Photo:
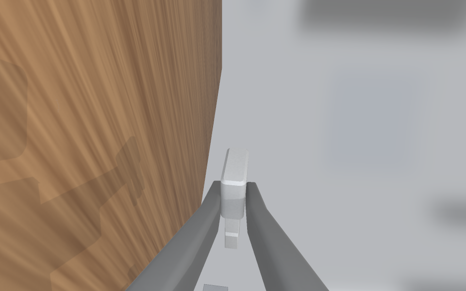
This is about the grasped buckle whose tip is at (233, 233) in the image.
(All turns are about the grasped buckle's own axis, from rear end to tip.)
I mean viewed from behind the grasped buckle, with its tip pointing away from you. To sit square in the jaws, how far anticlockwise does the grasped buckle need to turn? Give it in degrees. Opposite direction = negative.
4
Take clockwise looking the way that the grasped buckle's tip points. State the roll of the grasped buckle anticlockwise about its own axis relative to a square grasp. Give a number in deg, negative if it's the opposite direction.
-4
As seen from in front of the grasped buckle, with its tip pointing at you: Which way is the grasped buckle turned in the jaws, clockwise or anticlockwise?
anticlockwise
